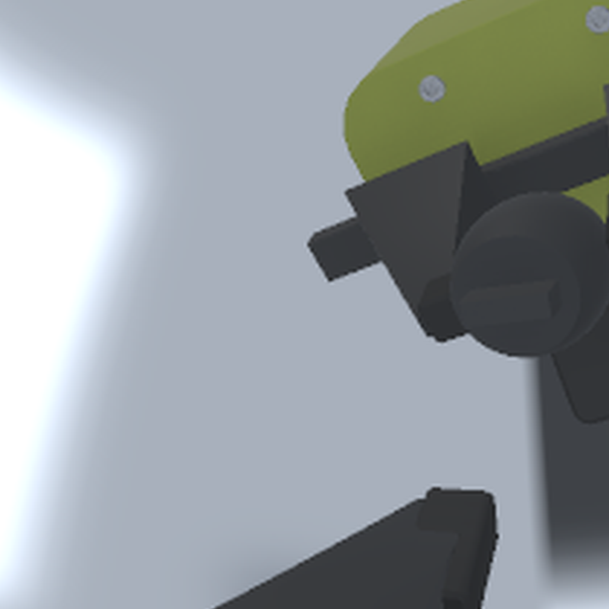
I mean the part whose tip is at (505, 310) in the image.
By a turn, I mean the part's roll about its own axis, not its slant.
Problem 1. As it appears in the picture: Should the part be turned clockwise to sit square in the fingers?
no

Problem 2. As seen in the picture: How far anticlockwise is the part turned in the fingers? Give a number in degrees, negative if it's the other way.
-12

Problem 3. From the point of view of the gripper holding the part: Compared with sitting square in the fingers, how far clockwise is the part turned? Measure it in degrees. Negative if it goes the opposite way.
-12

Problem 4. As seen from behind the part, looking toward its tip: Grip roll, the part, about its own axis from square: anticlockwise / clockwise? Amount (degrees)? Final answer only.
anticlockwise, 12°
